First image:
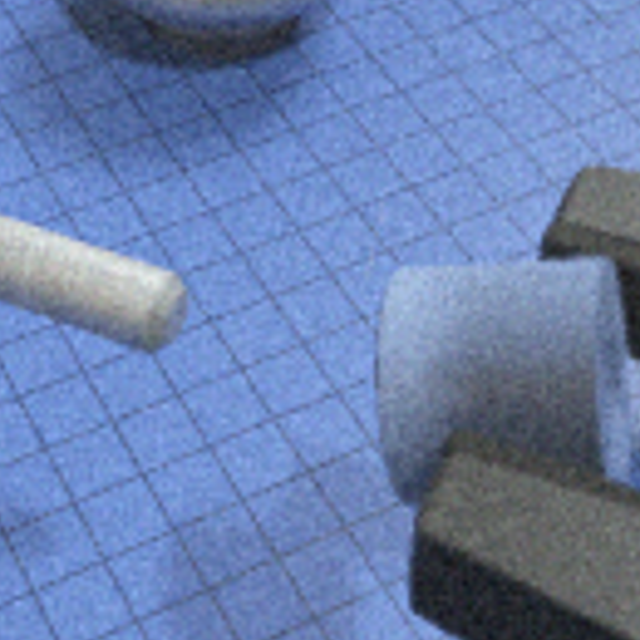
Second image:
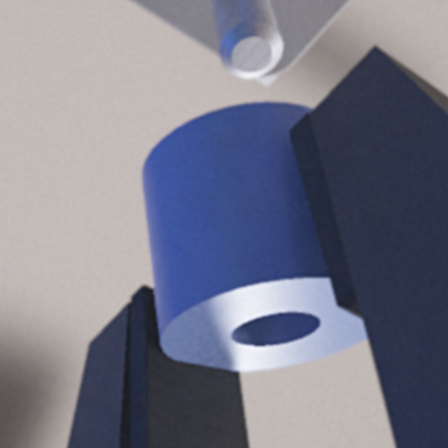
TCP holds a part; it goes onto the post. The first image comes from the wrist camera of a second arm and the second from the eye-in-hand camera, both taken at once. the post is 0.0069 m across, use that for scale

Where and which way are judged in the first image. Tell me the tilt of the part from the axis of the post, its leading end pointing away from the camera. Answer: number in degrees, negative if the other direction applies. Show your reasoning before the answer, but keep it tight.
If it were straight, the part would be seen about 80° from end-on
It's seen about 76° from end-on
Its tail end leans 80 - 76 = 4° closer to the camera, so its leading end points farther from the camera
So: 4

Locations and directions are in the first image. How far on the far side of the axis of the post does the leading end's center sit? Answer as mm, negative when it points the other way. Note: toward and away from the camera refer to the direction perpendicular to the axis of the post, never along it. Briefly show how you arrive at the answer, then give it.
The first image: leading end at [405, 386], post at [176, 318]
The second image: leading end at [242, 164], post at [252, 55]
Let g be the gap along the axis, d the offset away from the first image's camera, and s the offset downward in the first image
s ≈ -0.8 mm
In the first image it looks 18.9 mm out along the axis: 0.95 g + 0.32 d = 18.9
In the second image it looks -3.1 mm across the axis (right is positive): -0.97 d + 0.26 s = -3.1
Solving: g = 18.9 mm, d = 3.0 mm
So: 3.0

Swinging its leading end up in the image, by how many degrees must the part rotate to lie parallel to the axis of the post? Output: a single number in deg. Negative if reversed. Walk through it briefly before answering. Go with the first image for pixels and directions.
Leading end at [405, 386]
10 mm back along its center line: [530, 383]
If it were straight, that would be at [525, 428]
The difference has a component of 43.7 px up in the image
At about 12.87 px/mm, that's 43.7 / 12.87 = 3.4 mm
Its tail end leans asin(3.4 / 10) = 20° that way, so its leading end points down in the image
So: 20

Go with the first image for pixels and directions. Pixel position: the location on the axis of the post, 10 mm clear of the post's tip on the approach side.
[289, 358]

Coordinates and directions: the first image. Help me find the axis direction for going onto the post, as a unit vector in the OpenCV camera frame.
[-0.91, -0.30, 0.29]

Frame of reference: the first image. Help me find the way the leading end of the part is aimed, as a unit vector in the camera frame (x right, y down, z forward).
[-0.94, 0.05, 0.33]

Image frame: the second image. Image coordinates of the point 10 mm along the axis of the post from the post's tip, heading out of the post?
[263, 103]

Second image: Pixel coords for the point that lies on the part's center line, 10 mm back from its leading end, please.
[261, 260]

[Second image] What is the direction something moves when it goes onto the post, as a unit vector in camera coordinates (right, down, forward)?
[0.00, -0.65, 0.76]

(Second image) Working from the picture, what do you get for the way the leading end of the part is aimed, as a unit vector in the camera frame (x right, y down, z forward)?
[-0.09, -0.86, 0.50]

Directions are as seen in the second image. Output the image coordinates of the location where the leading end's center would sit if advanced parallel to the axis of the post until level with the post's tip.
[224, 63]

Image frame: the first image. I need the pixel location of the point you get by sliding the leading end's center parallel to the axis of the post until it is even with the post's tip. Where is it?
[191, 313]

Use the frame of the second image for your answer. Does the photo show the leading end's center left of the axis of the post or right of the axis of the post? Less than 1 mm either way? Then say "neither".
Left

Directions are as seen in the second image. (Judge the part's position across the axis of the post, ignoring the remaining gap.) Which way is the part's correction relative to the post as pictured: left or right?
Right

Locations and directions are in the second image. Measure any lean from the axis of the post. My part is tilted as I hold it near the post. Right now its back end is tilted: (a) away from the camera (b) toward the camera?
a

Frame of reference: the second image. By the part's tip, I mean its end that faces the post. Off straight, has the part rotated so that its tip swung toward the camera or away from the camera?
Toward the camera
